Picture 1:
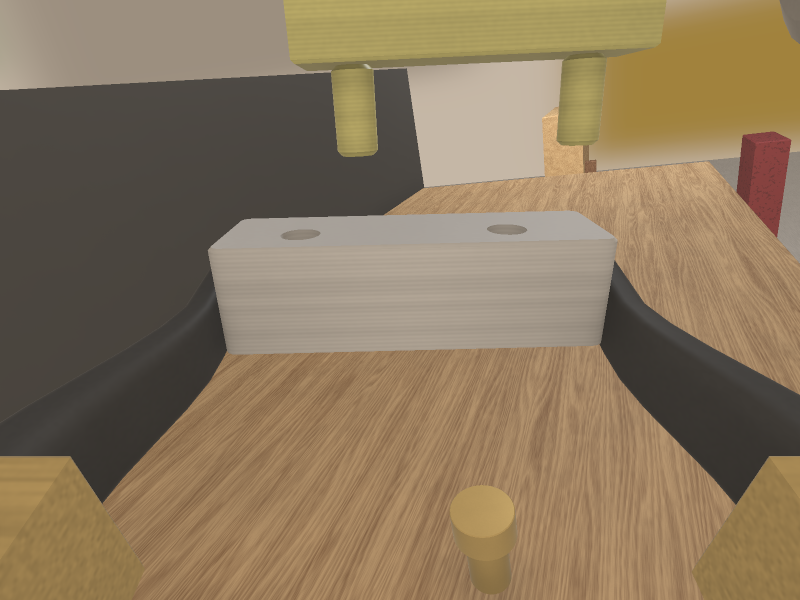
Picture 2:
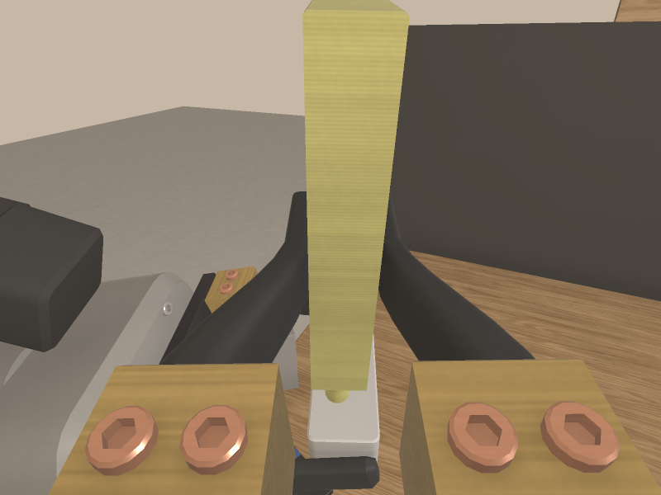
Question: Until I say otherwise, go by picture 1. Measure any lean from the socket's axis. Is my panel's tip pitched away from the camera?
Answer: No.
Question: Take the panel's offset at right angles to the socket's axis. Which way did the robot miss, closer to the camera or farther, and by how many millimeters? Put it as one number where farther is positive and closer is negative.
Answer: +1.1 mm
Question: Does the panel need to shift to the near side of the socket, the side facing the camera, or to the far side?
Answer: near
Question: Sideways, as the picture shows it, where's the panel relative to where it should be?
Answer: Too far right
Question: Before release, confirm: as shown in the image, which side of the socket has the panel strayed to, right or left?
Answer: Right
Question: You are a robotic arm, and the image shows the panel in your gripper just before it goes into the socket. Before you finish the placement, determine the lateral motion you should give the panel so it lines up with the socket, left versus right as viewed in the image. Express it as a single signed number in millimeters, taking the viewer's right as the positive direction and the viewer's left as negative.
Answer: -9.0 mm
